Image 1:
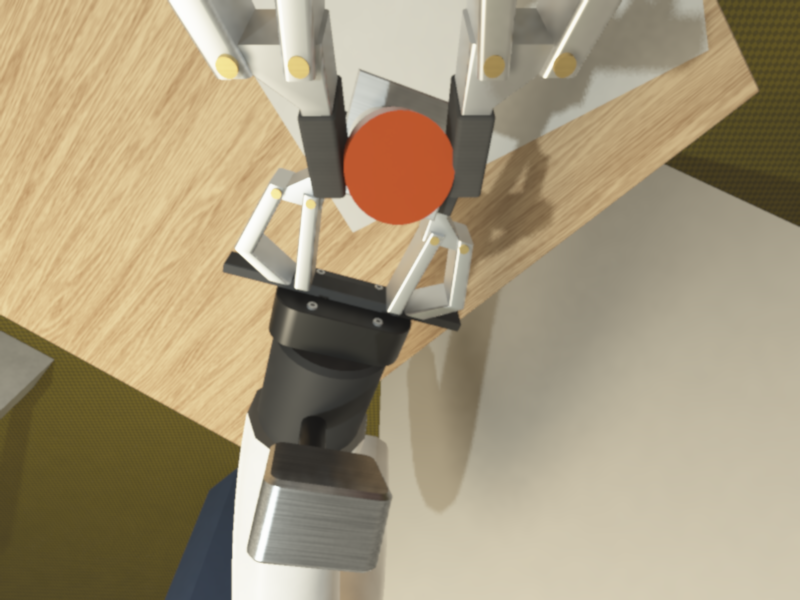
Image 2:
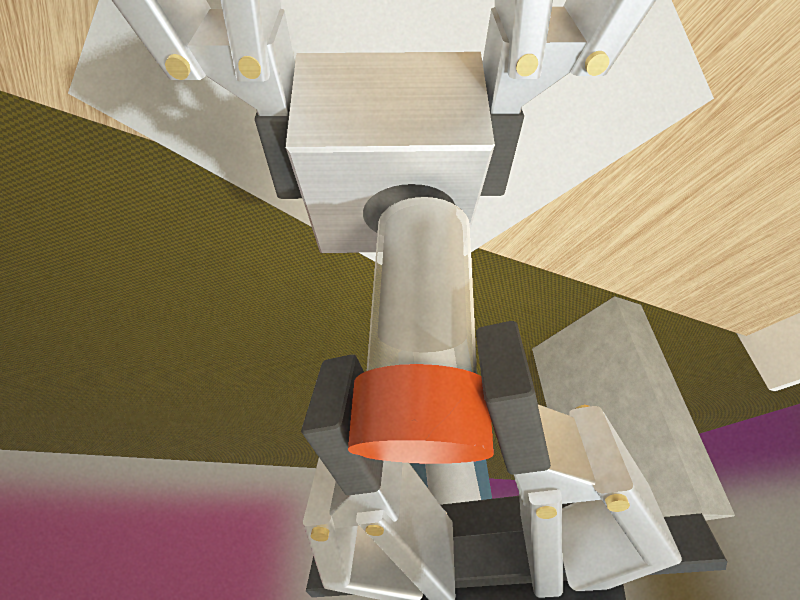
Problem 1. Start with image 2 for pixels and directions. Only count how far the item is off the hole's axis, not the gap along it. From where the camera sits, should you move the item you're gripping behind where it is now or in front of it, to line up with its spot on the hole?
Behind
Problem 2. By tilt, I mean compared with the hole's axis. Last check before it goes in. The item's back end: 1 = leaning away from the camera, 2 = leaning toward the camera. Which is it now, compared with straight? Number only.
2
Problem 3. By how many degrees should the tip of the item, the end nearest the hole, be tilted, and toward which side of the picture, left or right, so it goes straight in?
3° to the left
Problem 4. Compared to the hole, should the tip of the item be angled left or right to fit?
Left.
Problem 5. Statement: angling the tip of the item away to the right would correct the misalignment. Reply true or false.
false
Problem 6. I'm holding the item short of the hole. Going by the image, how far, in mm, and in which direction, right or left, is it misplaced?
4 mm, right
